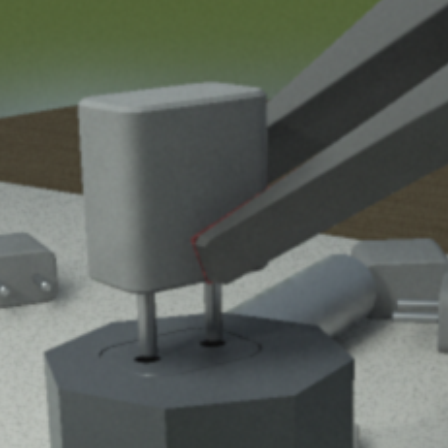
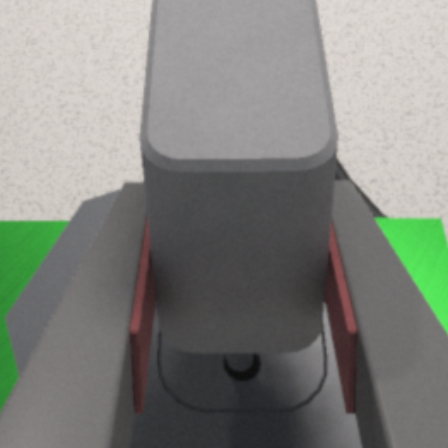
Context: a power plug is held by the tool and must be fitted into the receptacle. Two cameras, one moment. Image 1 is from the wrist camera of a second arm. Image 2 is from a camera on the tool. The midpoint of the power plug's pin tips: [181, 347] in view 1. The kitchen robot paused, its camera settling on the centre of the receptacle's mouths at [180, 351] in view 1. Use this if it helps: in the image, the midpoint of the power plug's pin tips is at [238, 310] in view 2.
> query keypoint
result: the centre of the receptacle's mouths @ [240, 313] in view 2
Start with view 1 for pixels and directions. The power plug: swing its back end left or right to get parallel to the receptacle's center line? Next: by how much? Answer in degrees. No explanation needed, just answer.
0 degrees

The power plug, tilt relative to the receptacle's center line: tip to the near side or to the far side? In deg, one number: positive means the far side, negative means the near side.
0

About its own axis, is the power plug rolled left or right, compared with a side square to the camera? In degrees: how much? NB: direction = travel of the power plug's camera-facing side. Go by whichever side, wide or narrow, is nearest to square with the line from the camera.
34 degrees right
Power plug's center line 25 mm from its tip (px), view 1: [178, 244]
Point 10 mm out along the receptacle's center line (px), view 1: [179, 310]
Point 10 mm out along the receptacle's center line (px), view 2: [240, 279]
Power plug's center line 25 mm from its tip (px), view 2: [237, 219]
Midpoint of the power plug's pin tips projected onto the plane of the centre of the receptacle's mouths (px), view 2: [238, 313]
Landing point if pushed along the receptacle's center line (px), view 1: [182, 351]
